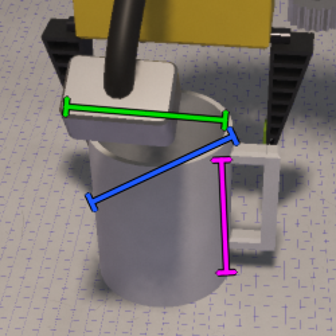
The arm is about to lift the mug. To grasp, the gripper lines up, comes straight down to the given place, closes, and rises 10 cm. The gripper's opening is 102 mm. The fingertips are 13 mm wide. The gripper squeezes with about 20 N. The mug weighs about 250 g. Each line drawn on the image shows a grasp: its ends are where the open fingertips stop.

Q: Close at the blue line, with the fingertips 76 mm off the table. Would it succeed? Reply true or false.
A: true
